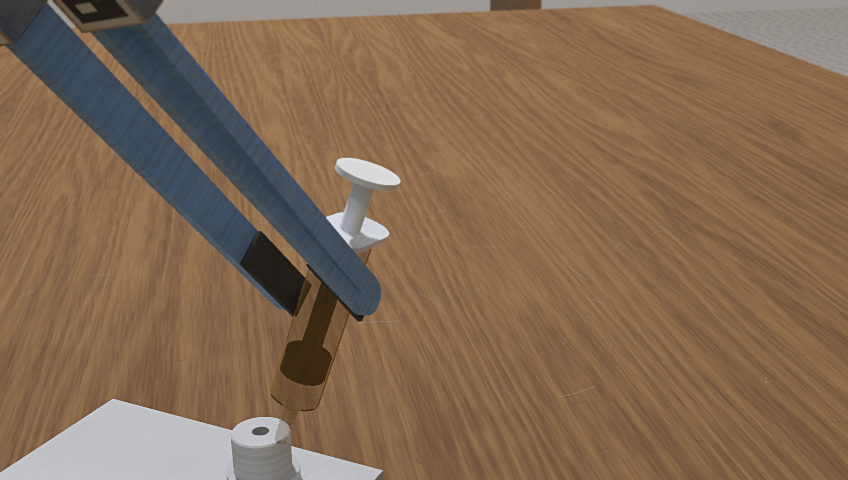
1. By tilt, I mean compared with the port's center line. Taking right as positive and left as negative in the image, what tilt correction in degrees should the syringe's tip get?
18.9°

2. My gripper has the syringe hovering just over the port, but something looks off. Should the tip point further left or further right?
Further right.

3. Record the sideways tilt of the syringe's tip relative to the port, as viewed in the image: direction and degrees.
Left, 18.9°

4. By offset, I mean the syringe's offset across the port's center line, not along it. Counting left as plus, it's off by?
-5 mm

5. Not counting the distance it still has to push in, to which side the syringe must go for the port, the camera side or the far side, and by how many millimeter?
To the far side, 7 mm.
